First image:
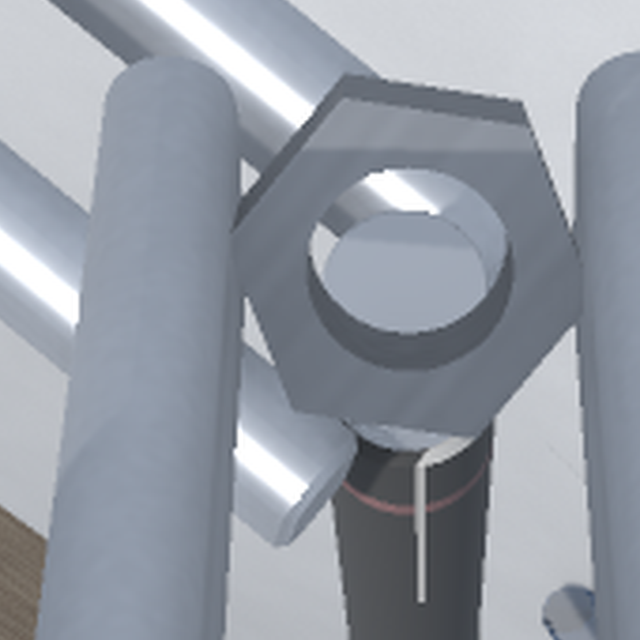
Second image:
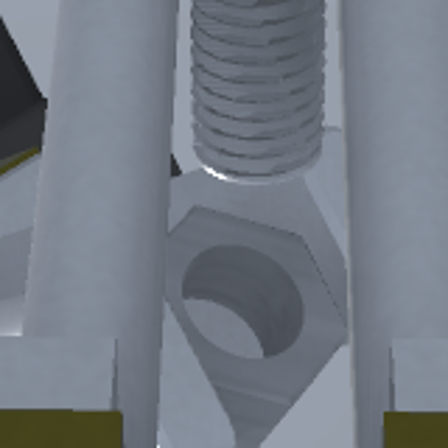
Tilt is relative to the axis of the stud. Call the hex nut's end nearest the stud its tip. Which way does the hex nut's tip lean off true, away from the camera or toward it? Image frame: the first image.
Away

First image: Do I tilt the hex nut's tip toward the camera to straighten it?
Yes.

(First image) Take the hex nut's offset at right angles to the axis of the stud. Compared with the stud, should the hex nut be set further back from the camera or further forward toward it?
Further back

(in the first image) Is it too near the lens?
Yes

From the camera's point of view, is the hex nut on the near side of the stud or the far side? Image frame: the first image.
The near side.
